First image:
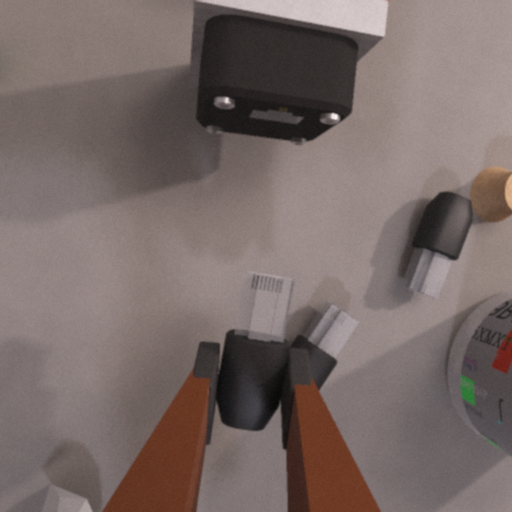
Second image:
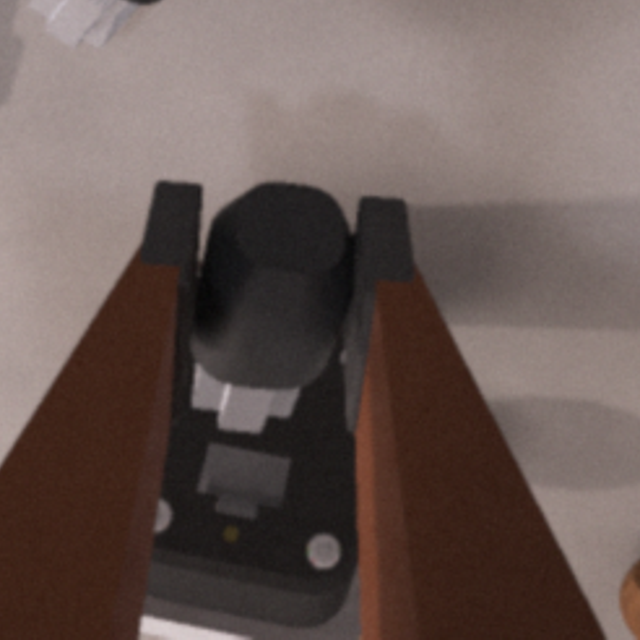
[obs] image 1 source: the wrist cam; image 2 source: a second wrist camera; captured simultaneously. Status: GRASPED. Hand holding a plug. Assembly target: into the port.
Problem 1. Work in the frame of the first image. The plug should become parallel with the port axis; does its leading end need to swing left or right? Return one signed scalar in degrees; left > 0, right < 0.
5
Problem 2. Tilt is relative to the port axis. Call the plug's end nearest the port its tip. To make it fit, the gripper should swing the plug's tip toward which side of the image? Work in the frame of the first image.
Left
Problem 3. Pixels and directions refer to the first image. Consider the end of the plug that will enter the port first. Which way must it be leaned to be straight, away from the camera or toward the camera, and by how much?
Toward the camera, 2°
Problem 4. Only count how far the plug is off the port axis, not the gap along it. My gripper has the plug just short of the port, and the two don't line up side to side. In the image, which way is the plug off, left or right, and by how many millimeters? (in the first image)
Right, 1.8 mm
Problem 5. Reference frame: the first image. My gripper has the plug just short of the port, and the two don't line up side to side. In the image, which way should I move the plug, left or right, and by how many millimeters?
Left, 1.8 mm
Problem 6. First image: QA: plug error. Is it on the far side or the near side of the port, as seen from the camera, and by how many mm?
Near side, 5.3 mm
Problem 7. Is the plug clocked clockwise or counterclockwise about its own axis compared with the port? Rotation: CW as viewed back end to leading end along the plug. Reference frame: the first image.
counterclockwise
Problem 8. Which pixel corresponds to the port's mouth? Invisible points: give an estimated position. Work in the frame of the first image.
[276, 117]
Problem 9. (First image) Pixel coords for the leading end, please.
[269, 275]
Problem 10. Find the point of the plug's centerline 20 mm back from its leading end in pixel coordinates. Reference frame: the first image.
[254, 357]
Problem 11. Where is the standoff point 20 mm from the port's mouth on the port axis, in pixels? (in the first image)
[268, 199]
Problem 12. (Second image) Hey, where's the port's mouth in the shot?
[244, 474]
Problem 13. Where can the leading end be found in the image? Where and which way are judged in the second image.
[242, 386]
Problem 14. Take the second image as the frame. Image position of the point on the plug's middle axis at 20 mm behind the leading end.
[267, 305]
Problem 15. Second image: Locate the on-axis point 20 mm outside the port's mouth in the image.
[251, 413]
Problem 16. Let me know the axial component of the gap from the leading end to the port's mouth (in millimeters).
38.5
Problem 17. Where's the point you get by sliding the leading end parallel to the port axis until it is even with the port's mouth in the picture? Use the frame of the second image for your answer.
[230, 511]
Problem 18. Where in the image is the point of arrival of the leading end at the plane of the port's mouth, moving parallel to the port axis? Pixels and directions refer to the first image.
[284, 112]
